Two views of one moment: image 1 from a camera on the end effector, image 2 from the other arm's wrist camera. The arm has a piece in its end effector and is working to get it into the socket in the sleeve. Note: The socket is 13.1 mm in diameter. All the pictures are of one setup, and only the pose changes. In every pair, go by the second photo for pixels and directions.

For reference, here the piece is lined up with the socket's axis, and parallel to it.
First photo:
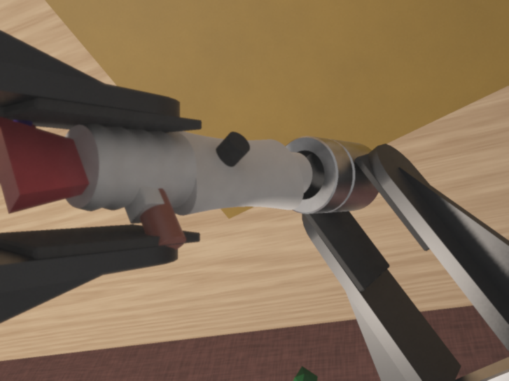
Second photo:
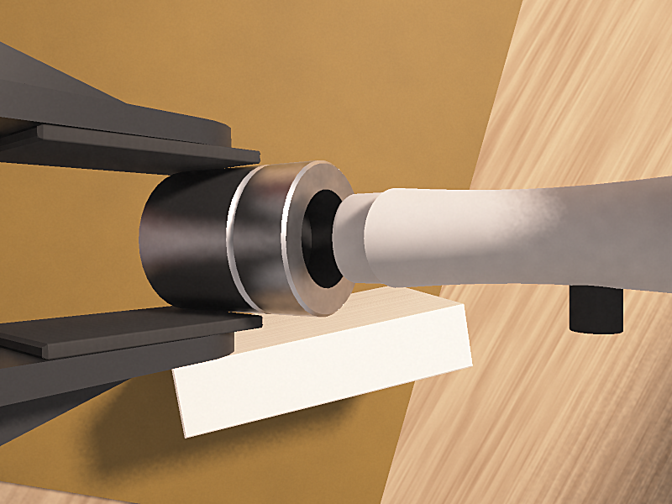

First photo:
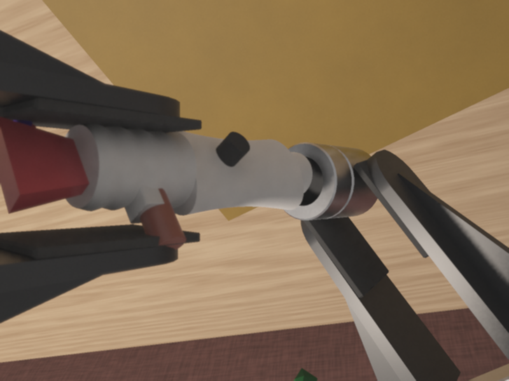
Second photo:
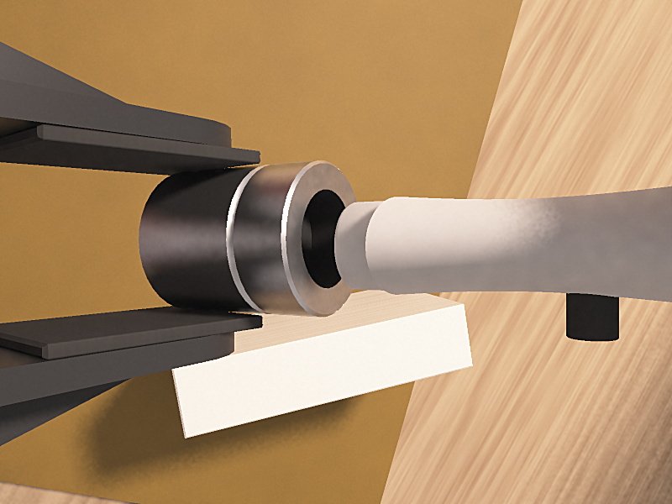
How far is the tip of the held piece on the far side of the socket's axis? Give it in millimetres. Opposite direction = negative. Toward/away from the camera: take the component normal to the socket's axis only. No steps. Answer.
1
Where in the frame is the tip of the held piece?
(354, 245)

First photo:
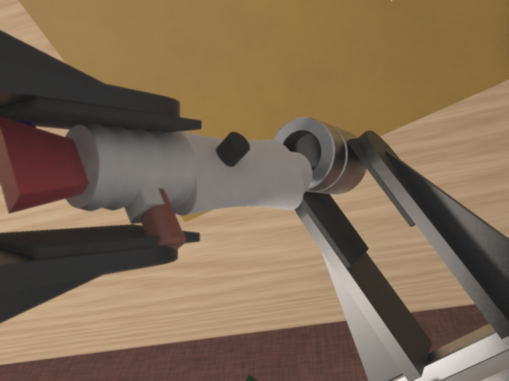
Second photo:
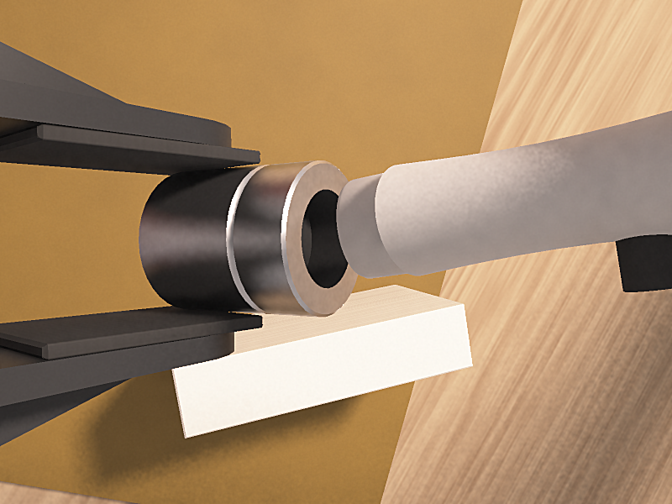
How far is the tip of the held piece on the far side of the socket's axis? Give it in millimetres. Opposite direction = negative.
-7
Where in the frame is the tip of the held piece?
(359, 229)

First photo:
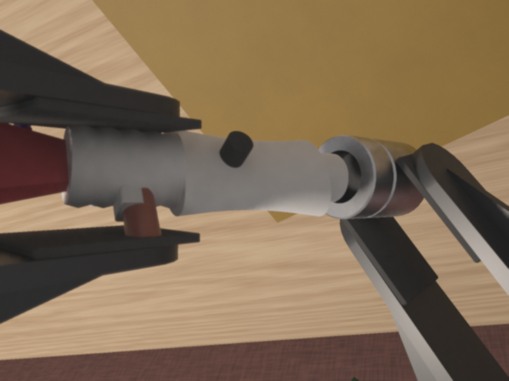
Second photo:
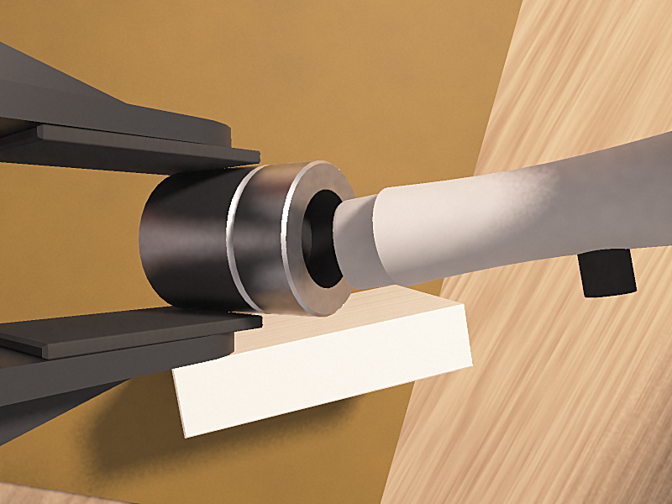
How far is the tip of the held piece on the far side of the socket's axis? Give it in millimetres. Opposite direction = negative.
-1
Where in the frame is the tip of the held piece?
(350, 245)

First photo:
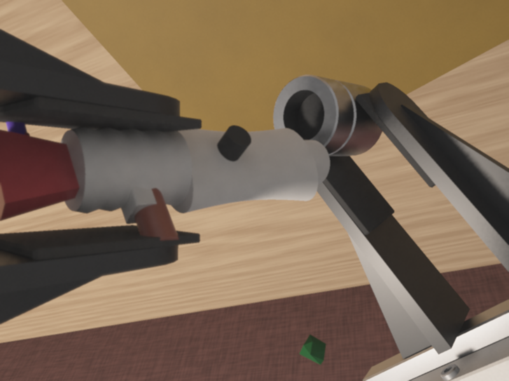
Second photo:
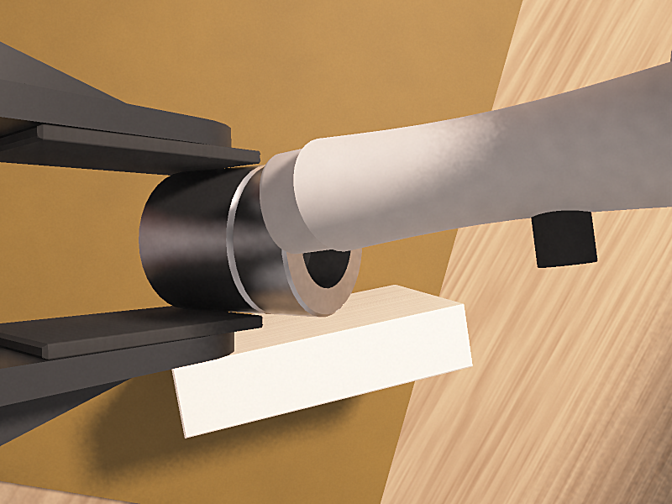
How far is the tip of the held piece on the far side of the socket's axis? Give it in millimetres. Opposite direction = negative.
-12
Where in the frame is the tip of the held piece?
(285, 204)
